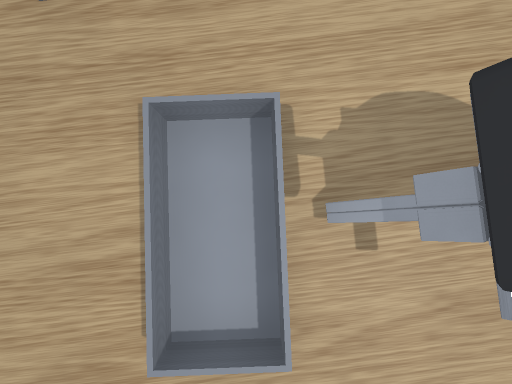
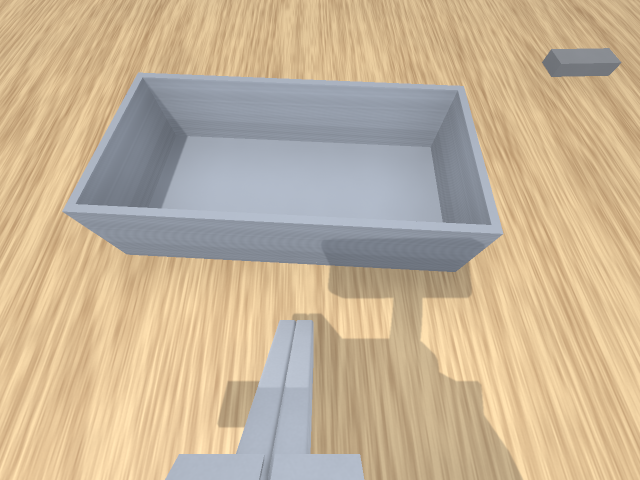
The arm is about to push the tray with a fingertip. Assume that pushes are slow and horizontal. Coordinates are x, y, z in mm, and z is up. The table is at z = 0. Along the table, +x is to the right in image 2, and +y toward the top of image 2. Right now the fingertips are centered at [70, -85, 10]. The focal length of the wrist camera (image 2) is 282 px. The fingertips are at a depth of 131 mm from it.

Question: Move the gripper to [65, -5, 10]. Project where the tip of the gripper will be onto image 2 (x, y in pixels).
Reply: [292, 200]

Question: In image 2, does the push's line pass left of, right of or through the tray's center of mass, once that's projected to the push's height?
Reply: Through it

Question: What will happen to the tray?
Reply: It slides along with almost no turn.

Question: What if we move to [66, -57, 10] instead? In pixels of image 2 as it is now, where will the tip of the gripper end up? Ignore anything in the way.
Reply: [290, 285]

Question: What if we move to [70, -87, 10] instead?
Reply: [296, 348]

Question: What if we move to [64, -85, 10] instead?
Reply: [283, 342]
